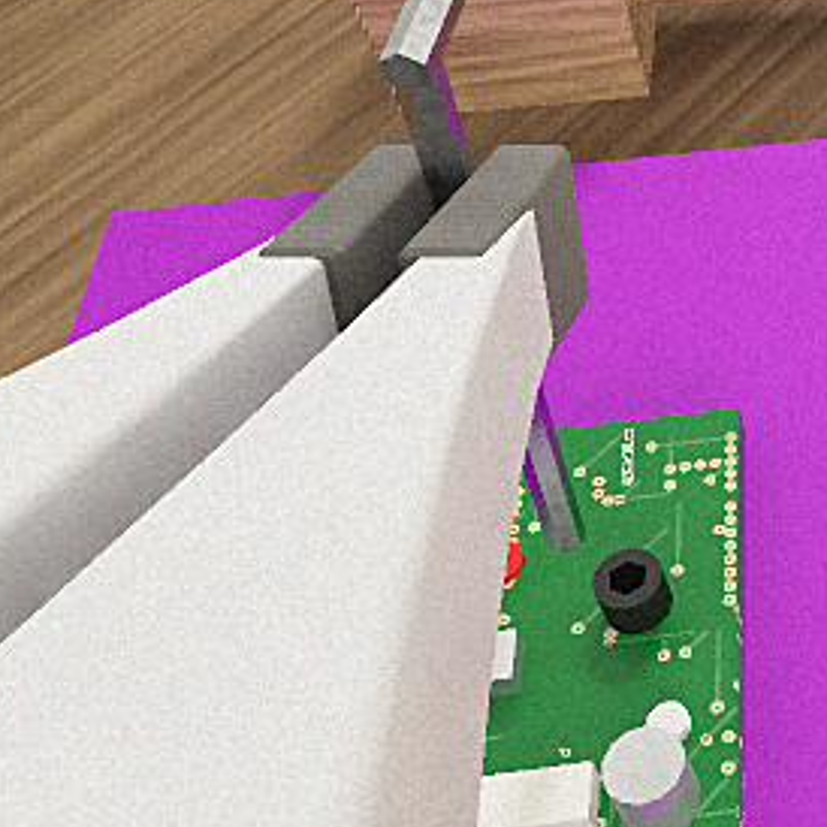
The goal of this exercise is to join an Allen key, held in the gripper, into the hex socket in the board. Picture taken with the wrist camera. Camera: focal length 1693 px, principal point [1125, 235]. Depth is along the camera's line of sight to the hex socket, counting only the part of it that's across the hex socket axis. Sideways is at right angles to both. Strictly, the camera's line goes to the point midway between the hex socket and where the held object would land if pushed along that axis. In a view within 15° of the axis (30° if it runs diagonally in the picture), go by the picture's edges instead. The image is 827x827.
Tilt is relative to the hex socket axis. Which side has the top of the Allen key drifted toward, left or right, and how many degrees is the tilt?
Right, 4°
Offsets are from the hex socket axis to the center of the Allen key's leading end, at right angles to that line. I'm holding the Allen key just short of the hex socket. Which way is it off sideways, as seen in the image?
Left.
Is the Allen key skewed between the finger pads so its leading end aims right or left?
Left
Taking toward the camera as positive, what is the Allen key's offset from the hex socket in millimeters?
1 mm
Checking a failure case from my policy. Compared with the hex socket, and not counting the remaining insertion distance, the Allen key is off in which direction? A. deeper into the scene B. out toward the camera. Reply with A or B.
B
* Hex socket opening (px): [627, 577]
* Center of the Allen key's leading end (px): [567, 538]
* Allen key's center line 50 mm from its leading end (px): [453, 183]
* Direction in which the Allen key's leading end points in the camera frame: [-0.06, 0.68, 0.73]
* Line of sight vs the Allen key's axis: 35°
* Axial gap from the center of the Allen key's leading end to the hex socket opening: 13 mm
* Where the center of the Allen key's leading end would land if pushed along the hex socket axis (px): [596, 603]
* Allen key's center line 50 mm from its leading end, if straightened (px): [408, 188]
